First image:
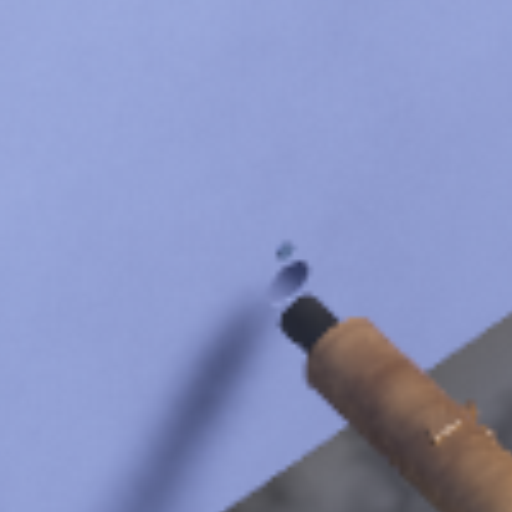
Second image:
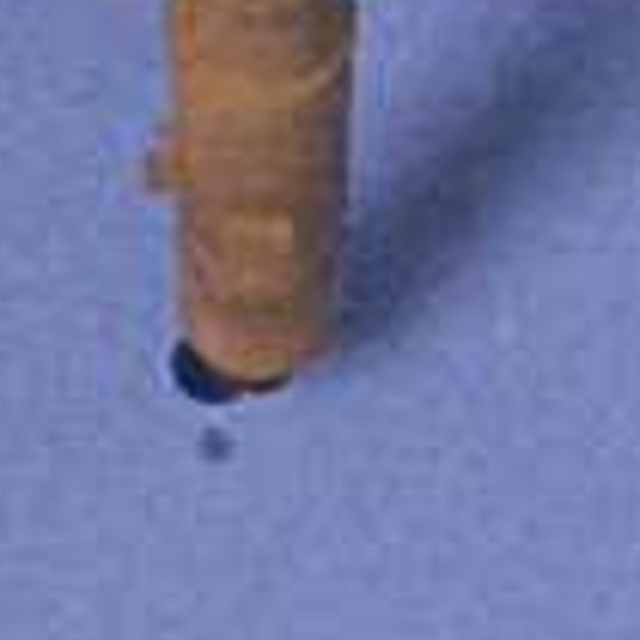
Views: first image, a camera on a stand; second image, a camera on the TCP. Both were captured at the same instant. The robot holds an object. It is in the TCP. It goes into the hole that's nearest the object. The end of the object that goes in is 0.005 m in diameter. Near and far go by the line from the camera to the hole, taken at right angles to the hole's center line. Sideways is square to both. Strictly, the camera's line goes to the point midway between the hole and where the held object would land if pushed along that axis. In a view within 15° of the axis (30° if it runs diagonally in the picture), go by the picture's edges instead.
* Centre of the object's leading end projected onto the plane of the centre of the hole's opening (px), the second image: (259, 397)
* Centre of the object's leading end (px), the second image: (259, 358)
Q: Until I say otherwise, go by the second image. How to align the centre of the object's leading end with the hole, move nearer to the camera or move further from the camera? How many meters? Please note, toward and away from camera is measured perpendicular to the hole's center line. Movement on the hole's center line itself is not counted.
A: 0.0023 m further
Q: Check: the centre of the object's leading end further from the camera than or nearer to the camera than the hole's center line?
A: Nearer
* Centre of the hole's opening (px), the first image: (288, 282)
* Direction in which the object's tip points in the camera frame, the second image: [0.00, 0.27, 0.96]
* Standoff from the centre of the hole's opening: 0.0054 m
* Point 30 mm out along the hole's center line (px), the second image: (207, 109)
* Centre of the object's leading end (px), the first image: (297, 313)
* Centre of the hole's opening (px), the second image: (215, 363)
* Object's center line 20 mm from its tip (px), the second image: (259, 192)
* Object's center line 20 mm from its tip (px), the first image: (417, 427)
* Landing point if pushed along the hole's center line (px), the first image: (266, 283)
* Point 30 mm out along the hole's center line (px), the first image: (467, 453)
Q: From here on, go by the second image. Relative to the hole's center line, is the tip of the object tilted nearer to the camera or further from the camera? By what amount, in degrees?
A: 0 degrees
